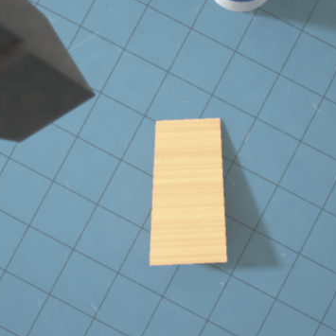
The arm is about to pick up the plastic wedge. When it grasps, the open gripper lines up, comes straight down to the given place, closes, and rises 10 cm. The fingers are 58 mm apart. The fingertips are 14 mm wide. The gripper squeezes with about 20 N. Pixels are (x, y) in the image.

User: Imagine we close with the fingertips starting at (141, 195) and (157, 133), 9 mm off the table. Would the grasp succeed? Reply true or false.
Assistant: false
